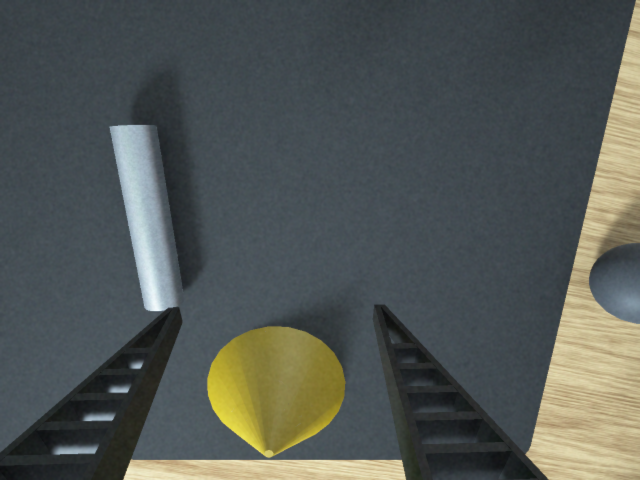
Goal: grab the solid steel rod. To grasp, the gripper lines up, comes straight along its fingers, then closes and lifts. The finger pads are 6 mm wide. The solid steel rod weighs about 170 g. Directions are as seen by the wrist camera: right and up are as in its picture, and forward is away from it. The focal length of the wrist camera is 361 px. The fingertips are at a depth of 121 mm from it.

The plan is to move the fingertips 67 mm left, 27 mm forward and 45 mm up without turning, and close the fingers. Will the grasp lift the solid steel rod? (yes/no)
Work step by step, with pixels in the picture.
Open fingertips: [41, 189] and [200, 189]
Their height above the table: 25 mm
Way in: clear.
Between the pads: nothing. They close 6 mm short of it.
Answer: no
